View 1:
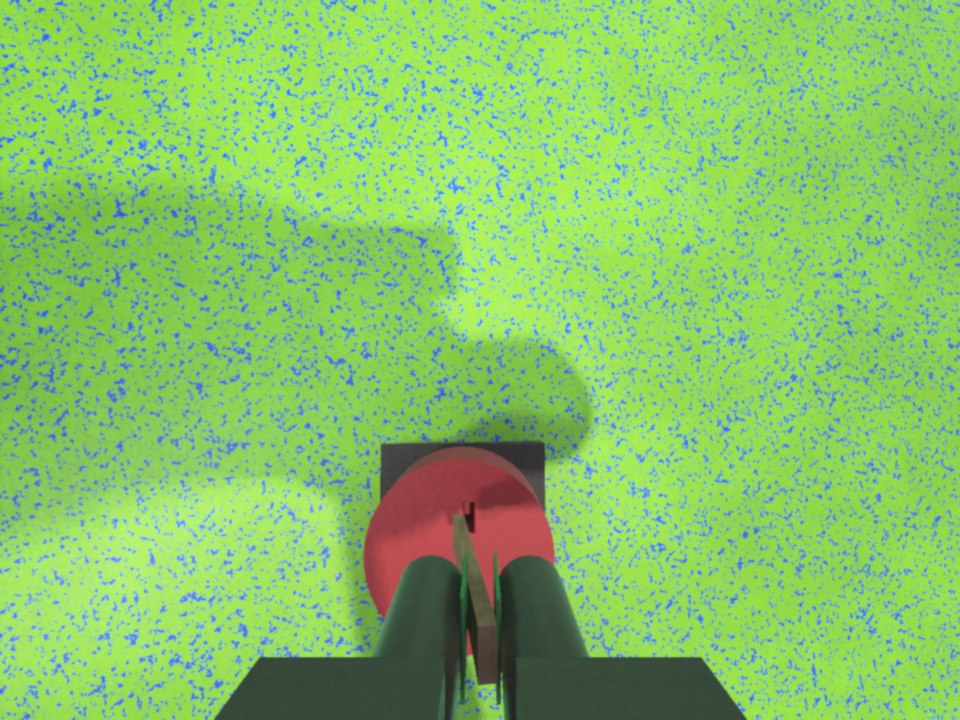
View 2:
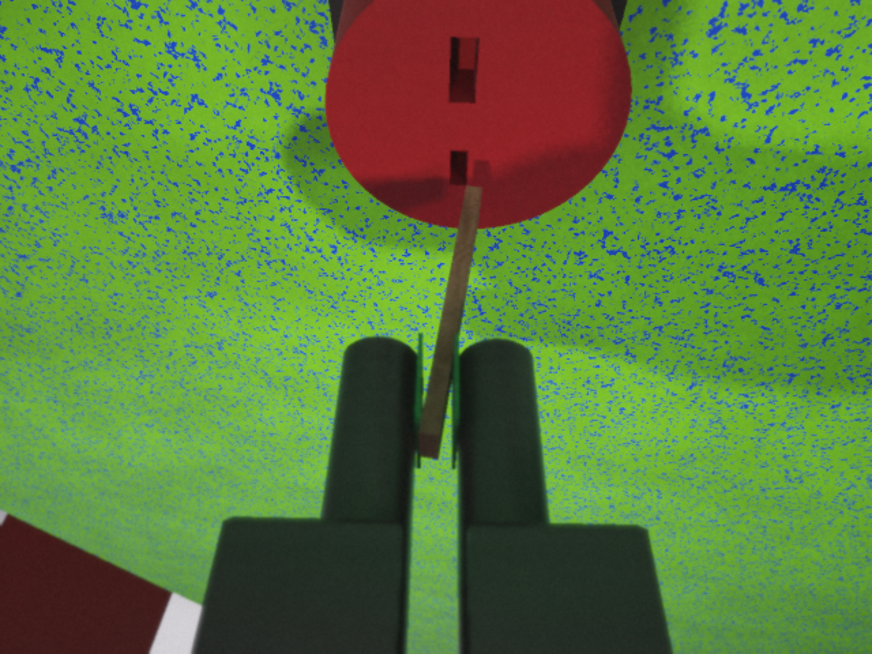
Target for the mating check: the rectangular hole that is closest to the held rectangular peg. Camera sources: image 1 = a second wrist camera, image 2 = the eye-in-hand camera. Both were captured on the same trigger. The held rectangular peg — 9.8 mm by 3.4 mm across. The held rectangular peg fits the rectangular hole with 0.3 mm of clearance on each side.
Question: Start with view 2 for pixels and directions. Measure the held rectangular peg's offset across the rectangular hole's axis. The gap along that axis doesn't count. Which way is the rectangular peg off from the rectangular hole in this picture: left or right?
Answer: right
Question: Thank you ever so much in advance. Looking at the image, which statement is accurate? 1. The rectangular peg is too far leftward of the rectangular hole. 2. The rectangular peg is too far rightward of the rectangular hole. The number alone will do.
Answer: 2
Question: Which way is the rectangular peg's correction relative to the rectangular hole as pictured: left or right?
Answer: Left
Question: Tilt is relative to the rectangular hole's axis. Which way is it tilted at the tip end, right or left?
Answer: right
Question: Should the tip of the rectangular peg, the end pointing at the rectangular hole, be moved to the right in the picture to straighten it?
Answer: No
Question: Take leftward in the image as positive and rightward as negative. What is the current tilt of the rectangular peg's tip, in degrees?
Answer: -8°
